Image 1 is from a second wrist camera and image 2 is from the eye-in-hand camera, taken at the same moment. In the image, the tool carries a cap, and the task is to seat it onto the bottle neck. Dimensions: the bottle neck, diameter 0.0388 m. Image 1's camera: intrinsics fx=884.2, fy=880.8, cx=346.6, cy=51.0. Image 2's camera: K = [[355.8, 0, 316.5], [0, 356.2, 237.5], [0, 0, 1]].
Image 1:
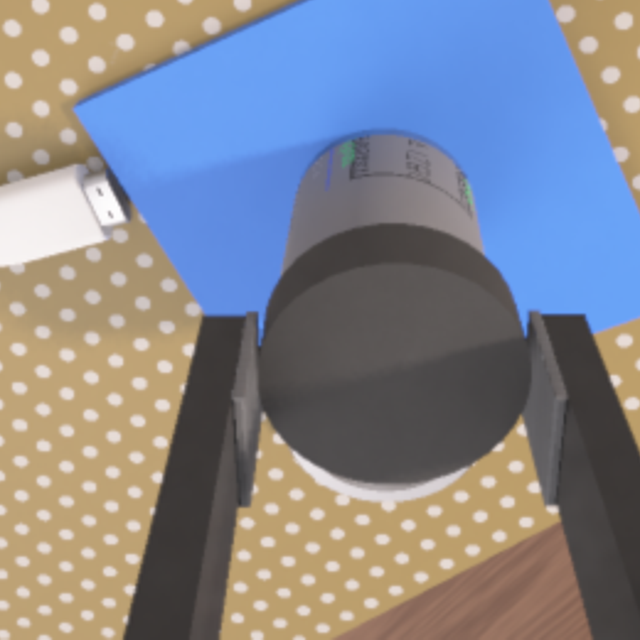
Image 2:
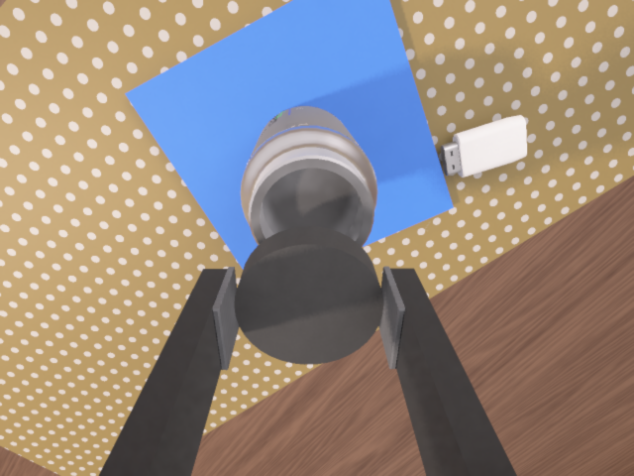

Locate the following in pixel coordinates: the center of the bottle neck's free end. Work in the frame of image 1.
(384, 426)
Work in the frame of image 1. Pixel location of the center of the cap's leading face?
(390, 332)
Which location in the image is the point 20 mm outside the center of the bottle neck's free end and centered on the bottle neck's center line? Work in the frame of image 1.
(384, 517)
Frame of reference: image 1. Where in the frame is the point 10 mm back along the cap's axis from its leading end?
(393, 371)
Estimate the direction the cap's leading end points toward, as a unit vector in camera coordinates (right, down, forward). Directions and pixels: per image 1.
[0.00, -0.35, 0.94]
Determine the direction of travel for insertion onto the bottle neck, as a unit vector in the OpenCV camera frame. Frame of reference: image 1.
[0.04, -0.35, 0.94]
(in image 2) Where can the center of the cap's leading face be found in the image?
(309, 287)
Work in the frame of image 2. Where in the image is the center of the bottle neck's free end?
(312, 219)
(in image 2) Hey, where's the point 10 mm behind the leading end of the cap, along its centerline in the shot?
(309, 306)
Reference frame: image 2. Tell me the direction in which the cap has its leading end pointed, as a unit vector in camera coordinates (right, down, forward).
[-0.02, -0.45, 0.89]
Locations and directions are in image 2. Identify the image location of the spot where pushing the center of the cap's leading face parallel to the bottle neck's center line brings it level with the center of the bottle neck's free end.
(309, 283)
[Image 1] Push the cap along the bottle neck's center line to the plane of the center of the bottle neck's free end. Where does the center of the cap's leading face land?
(390, 323)
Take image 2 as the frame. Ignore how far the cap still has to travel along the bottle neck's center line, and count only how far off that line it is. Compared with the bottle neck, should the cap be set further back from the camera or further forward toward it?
Further forward
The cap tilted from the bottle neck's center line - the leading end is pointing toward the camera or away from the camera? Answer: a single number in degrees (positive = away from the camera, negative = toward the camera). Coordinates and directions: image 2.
0
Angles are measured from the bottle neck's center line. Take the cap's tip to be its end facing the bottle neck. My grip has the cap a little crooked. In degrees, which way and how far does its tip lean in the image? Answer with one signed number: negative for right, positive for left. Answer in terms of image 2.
-2°
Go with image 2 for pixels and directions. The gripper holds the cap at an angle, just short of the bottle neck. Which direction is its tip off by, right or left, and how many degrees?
Right, 2 degrees
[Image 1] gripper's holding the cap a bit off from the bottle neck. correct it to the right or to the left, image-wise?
to the left
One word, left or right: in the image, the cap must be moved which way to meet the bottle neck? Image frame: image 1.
left
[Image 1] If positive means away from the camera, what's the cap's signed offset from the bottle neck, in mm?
-23.3 mm
